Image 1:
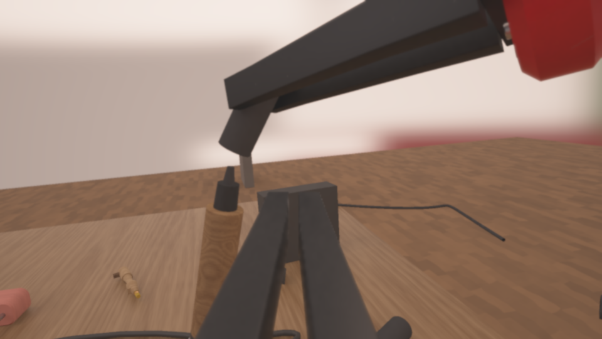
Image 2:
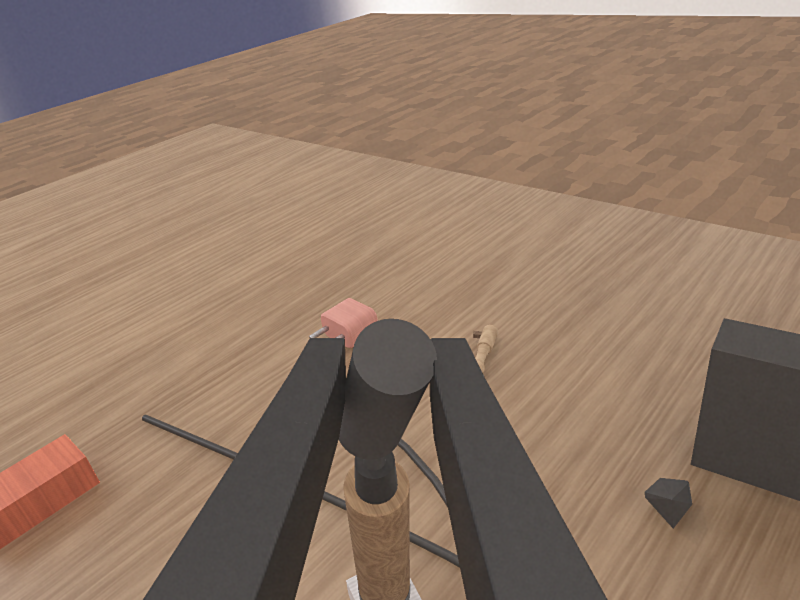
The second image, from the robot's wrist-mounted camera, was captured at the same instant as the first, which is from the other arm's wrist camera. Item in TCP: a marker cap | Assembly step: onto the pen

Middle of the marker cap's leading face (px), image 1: [234, 149]
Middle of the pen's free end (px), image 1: [230, 166]
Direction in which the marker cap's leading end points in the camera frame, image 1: [-0.45, 0.88, 0.18]
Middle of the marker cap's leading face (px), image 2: [369, 426]
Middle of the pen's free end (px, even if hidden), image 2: [373, 443]
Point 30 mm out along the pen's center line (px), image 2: [368, 380]
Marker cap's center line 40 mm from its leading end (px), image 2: [391, 365]
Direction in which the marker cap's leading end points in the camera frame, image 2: [-0.17, 0.52, 0.83]
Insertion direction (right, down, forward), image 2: [0.01, 0.71, 0.70]
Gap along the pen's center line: 10 mm
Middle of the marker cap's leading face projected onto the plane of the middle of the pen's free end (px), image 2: [370, 447]
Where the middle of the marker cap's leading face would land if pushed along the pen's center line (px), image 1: [231, 167]
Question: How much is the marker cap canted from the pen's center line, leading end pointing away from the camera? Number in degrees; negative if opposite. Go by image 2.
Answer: 14
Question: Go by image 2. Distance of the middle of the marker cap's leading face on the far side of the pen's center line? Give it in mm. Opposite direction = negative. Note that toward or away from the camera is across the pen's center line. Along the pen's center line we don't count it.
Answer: -1
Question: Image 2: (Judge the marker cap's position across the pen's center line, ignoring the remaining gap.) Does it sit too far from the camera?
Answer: No.
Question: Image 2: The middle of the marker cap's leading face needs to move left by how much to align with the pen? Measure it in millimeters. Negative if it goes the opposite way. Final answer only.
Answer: -1
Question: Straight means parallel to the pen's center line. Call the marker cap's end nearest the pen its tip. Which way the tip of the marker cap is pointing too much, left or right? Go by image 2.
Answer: It points too much to the left.
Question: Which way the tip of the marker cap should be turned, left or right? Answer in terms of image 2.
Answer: It should be turned to the right.
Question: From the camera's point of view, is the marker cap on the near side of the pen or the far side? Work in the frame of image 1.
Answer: The near side.
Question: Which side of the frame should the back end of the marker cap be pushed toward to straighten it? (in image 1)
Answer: Left
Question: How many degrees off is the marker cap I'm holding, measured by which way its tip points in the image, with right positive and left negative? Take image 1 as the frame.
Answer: -17°
